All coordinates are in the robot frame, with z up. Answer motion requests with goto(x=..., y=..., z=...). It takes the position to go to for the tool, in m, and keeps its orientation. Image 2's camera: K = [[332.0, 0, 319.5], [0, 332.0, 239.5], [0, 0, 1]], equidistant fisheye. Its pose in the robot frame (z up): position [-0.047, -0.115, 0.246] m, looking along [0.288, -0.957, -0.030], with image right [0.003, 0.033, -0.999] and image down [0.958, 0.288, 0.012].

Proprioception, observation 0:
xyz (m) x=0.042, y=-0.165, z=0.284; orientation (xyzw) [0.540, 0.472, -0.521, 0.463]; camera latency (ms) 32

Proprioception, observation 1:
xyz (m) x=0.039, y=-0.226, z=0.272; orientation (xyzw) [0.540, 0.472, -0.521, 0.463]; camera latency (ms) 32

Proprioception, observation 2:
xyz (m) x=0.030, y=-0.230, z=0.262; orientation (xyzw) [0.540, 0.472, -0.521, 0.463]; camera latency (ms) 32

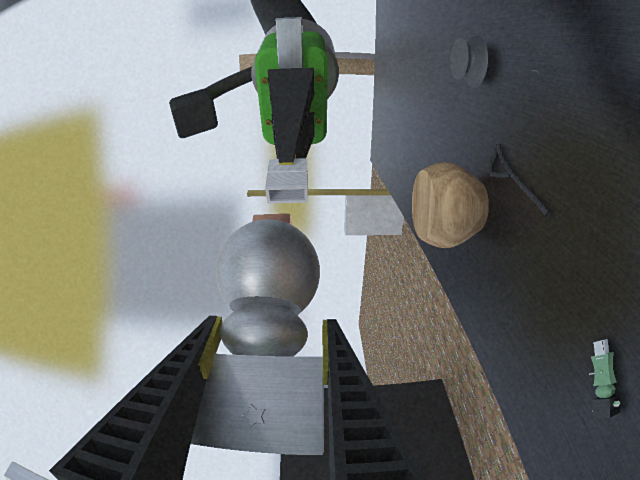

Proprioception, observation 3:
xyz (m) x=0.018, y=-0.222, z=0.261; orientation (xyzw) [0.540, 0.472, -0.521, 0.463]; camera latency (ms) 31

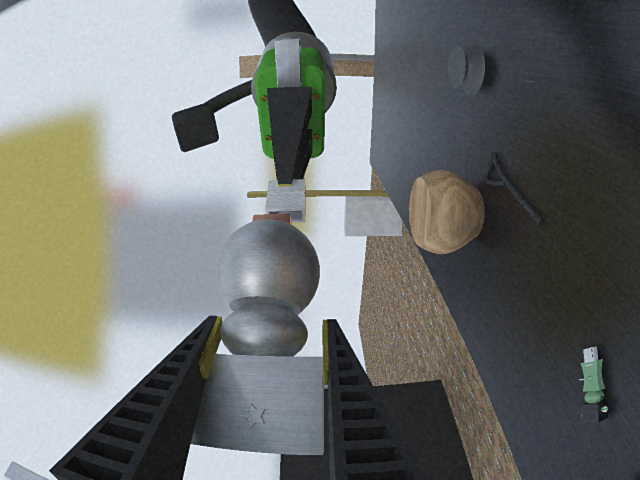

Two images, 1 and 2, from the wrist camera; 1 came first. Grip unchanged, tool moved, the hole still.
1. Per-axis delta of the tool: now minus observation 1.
x=-0.021, y=0.004, z=-0.011
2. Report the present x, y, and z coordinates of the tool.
x=0.018, y=-0.222, z=0.261
